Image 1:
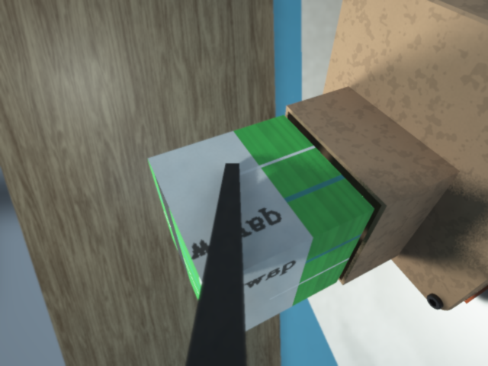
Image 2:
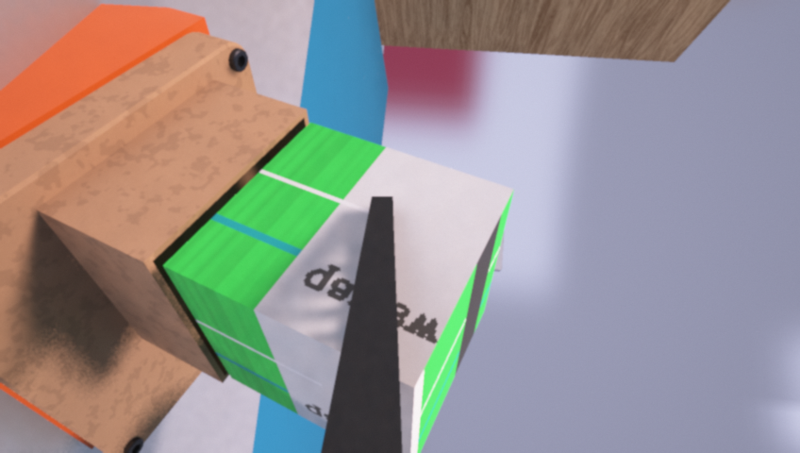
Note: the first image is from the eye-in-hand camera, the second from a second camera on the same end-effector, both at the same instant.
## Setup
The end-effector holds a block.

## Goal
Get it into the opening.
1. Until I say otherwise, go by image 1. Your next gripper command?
It's lined up and straight, so guide it straight in.

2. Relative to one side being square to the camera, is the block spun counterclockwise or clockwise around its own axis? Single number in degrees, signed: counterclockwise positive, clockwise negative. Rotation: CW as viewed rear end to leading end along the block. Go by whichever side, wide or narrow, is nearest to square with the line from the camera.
30

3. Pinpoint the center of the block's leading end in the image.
(311, 201)

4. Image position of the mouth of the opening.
(315, 198)

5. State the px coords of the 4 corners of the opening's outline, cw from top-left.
(288, 110), (381, 205), (341, 280), (277, 194)

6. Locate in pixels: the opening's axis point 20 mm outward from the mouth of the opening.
(273, 216)

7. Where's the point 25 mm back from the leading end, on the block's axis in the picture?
(257, 224)

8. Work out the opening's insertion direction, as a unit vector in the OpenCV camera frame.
[0.89, -0.34, 0.30]

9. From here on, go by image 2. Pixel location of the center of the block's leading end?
(269, 254)

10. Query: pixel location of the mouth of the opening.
(263, 250)

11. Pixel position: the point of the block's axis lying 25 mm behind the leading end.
(349, 289)

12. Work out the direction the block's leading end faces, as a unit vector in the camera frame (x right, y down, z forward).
[-0.89, -0.34, 0.30]

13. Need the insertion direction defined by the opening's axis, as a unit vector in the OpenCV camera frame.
[-0.89, -0.34, 0.30]

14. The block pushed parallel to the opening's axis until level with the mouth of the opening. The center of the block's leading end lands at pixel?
(262, 251)

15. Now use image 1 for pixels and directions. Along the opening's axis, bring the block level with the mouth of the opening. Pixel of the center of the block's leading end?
(315, 199)
